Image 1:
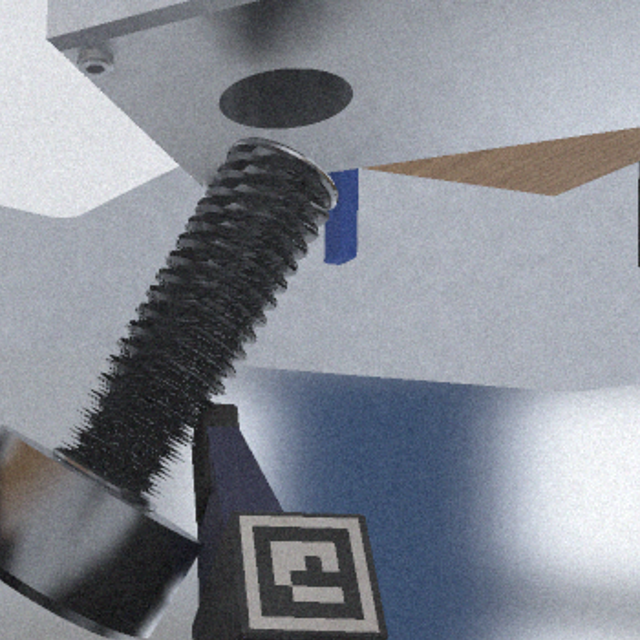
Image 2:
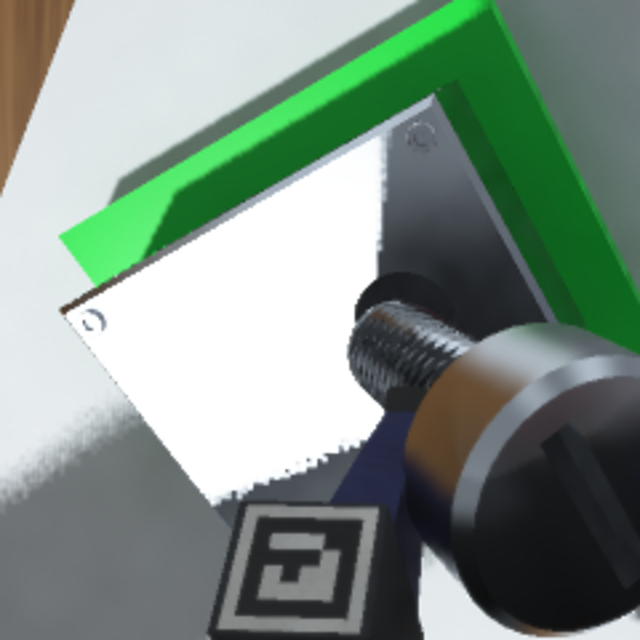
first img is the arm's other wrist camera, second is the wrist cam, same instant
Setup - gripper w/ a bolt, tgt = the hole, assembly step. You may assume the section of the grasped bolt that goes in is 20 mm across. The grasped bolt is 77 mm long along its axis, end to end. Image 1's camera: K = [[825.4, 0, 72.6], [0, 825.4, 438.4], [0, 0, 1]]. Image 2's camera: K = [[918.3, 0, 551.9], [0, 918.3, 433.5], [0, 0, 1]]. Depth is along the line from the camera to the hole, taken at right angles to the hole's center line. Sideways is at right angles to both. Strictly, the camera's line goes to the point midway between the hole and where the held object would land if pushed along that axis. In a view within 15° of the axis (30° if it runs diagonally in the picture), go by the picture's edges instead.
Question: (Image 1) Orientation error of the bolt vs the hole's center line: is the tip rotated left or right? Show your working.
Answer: Tip at [285, 172]
50 mm back along its center line: [128, 438]
If it were straight, that would be at [277, 481]
The difference has a component of 148.9 px left
At about 6.3 px/mm, that's 148.9 / 6.3 = 23.6 mm
Its tail end leans asin(23.6 / 50) = 28° that way, so its tip points right
Answer: Right
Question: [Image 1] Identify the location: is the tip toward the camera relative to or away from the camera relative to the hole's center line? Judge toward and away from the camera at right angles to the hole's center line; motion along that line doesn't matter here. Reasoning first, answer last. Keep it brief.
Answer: Image 1: tip at [285, 172], hole at [284, 100]
Image 2: tip at [394, 349], hole at [405, 323]
Let g be the gap along the axis, d the offset away from image 1's camera, and s the offset to the right in image 1
s ≈ 0.5 mm
In image 1 it looks 10.7 mm out along the axis: 0.9 g + 0.43 d = 10.7
In image 2 it looks 5.4 mm out along the axis: 0.34 g - 0.71 d + 0.61 s = 5.4
Solving: g = 12.5 mm, d = -1.2 mm
Answer: Toward
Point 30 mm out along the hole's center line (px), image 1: [279, 281]
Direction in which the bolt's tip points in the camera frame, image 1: [0.51, -0.86, -0.01]
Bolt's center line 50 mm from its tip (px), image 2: [506, 435]
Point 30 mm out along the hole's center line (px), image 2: [379, 376]
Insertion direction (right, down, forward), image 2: [0.01, -0.42, 0.91]
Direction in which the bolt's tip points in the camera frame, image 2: [-0.47, -0.33, 0.82]
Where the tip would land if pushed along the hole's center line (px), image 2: [404, 328]
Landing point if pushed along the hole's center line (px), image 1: [287, 97]
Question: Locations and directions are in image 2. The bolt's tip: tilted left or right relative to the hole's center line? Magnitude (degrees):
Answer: Left, 23°
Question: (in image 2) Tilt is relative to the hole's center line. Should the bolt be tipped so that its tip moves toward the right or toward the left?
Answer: Its tip should move toward the right.
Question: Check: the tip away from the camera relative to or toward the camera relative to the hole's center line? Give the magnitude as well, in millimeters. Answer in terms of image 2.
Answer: Away, 1.2 mm
